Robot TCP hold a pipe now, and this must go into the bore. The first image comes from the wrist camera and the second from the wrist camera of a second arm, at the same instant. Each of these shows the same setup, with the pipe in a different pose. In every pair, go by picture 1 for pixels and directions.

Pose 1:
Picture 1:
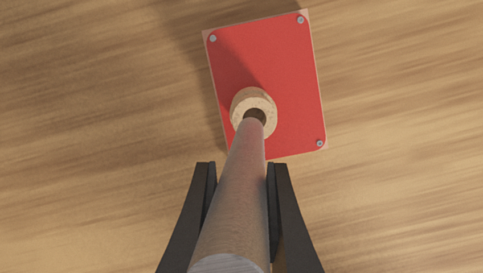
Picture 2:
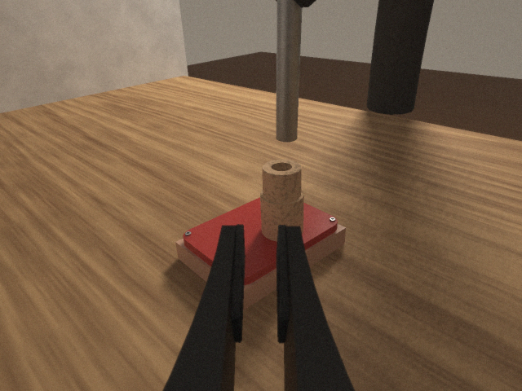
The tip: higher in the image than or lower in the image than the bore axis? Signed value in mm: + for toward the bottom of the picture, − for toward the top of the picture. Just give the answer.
+2.1

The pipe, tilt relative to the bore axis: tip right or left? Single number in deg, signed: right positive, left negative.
+3
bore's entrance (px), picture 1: [254, 119]

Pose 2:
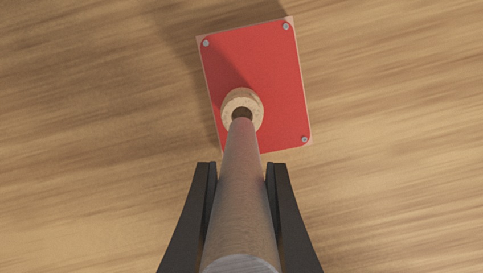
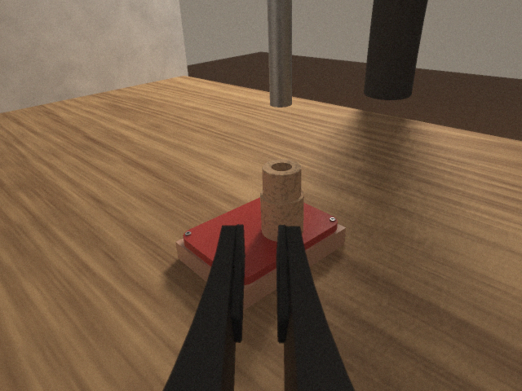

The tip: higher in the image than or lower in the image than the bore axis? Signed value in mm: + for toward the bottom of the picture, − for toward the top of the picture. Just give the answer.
0.0

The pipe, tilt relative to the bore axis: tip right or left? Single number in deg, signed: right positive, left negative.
0
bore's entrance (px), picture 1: [242, 116]

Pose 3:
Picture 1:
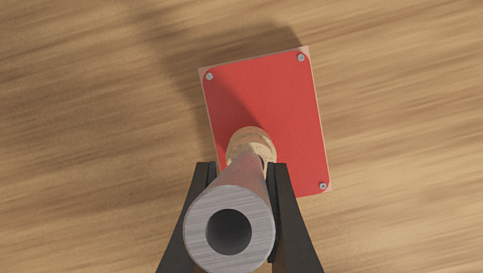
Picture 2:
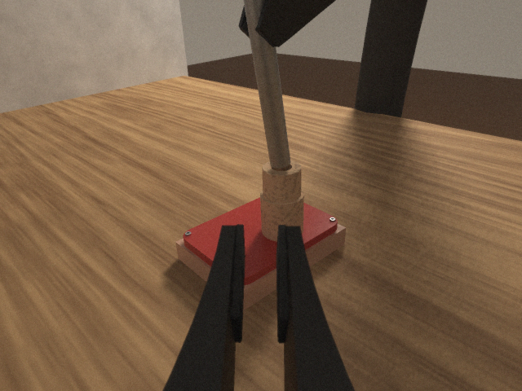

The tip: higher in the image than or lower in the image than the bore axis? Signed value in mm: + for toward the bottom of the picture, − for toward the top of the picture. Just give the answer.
-2.1

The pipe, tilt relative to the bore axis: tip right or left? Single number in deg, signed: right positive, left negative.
+2
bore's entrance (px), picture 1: [251, 165]
